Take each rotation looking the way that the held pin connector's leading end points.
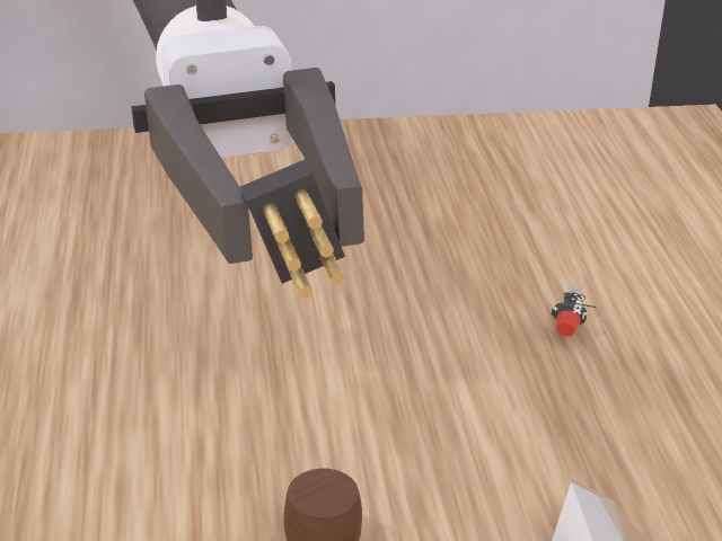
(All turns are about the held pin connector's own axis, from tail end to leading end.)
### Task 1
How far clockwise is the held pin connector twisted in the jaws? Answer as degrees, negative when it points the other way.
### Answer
17

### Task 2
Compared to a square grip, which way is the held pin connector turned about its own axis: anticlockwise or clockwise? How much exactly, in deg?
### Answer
17° clockwise
